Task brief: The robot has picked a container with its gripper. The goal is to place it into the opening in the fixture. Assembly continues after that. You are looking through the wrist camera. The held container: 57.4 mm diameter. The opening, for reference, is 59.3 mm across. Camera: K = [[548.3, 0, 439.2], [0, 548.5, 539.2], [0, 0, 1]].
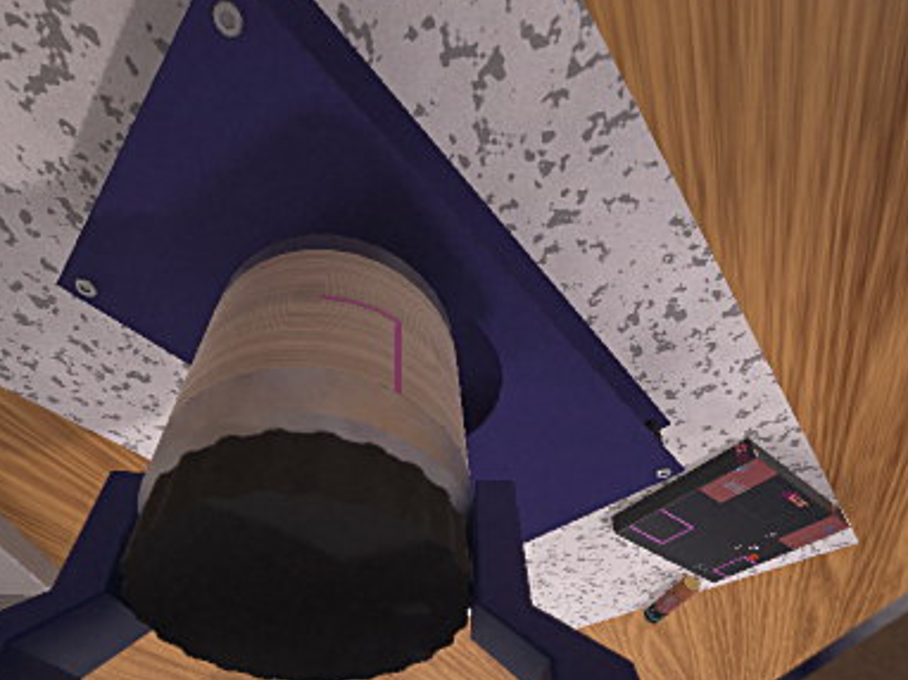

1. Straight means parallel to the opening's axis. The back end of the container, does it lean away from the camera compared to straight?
No
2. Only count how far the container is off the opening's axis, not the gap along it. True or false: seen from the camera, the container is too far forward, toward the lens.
True
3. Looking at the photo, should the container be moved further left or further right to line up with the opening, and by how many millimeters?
Further right, 17.7 mm
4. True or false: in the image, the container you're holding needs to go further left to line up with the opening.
False
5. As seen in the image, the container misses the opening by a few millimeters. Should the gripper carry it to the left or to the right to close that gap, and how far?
To the right, 17.7 mm
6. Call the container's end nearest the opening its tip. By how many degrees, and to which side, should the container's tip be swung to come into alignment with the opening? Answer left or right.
2 degrees, right
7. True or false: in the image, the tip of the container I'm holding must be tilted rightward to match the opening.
True
